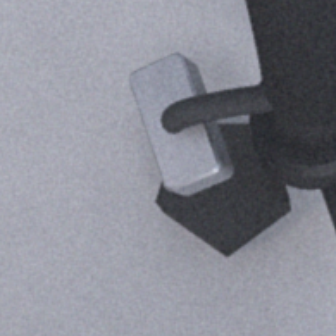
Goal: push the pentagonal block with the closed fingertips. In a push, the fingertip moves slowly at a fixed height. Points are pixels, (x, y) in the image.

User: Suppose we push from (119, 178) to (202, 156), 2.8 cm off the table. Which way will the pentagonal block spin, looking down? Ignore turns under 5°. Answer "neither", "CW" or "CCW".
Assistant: CW
